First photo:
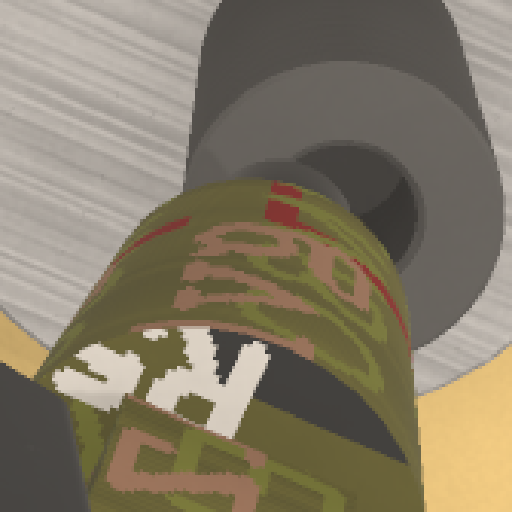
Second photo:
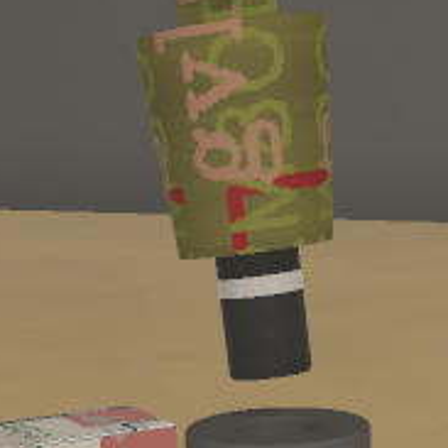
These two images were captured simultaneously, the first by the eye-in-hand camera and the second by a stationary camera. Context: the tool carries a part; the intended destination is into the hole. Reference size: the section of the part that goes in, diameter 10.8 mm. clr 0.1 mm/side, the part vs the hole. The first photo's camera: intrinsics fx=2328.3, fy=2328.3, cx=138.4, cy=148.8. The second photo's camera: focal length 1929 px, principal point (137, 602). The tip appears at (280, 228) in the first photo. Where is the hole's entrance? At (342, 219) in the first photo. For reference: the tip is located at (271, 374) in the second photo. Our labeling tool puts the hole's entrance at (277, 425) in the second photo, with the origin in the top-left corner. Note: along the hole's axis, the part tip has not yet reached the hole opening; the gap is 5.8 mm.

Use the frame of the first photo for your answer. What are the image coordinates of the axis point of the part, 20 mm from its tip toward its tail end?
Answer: (248, 346)

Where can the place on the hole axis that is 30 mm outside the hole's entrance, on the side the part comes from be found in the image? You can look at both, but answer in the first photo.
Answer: (354, 378)

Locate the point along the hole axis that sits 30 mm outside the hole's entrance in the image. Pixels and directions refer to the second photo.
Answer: (270, 187)

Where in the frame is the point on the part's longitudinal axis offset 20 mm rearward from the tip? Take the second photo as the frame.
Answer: (252, 218)

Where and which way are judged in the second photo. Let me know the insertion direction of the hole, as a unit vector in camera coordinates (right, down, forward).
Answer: [0.05, 0.95, 0.29]

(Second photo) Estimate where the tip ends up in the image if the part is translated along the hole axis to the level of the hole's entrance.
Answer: (272, 417)

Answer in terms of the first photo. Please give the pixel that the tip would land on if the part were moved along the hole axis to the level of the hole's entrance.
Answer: (280, 202)

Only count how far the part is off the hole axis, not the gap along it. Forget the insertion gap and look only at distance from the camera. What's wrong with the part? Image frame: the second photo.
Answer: Too far from the camera.

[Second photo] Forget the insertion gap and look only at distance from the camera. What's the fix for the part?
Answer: Move it toward the camera.

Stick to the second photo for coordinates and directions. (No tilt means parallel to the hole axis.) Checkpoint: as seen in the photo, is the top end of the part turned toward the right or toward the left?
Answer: left

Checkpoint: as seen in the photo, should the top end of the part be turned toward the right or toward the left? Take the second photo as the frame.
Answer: right

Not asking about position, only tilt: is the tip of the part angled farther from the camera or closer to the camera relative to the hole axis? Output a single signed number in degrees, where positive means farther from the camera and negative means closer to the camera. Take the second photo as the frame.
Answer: -4

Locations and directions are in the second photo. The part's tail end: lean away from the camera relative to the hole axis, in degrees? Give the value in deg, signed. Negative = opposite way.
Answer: 4
